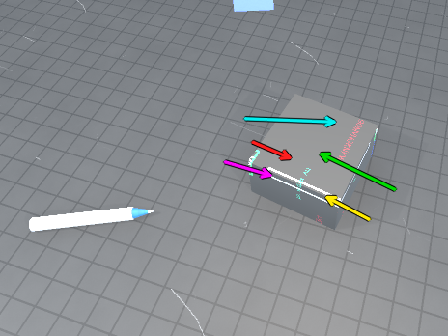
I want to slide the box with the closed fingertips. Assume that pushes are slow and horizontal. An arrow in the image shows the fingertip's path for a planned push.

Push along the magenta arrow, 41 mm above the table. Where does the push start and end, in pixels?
From (225, 162) to (270, 175)

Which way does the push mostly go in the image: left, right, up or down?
right

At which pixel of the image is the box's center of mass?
(314, 158)

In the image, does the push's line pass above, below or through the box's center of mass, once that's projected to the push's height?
Below it

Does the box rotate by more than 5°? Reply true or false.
true
